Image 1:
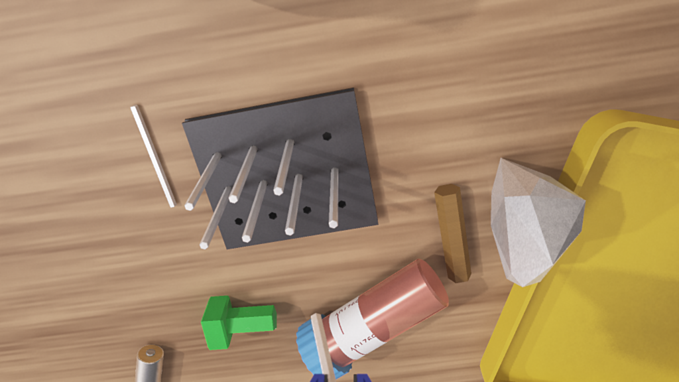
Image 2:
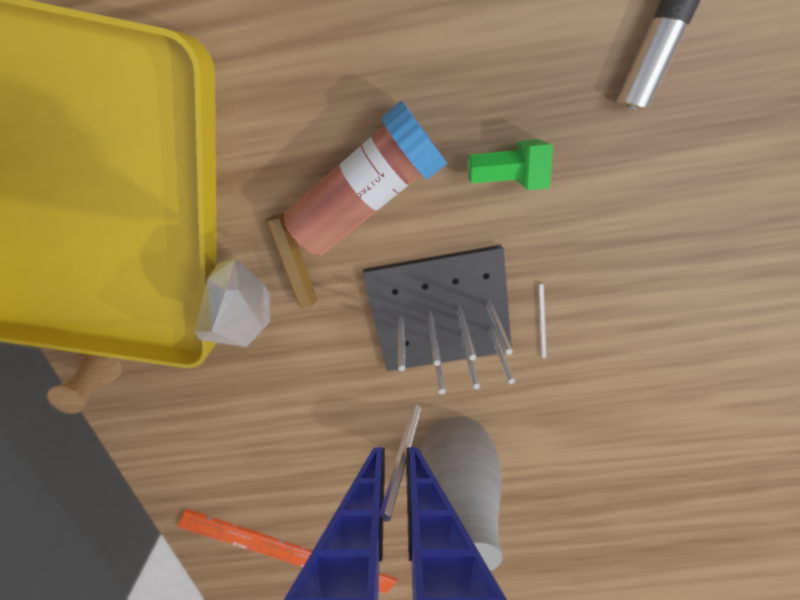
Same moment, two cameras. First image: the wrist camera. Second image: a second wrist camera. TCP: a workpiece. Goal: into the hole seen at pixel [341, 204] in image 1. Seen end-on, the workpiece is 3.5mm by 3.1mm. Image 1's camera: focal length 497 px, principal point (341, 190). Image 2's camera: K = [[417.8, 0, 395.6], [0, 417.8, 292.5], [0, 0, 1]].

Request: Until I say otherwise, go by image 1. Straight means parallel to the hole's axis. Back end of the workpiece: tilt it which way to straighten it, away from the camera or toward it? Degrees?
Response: Toward the camera, 7°

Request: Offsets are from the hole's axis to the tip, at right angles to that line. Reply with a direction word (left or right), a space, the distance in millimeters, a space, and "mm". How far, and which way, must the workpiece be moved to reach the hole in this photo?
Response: right 8.7 mm

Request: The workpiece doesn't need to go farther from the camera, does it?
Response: Yes, it does.

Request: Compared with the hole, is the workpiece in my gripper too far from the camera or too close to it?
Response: It's too close to the camera.

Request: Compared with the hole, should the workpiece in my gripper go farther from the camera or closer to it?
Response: It should go farther from the camera.

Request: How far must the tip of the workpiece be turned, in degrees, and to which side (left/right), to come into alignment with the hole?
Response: 12 degrees, right

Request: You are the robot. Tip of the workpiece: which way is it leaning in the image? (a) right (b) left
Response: b
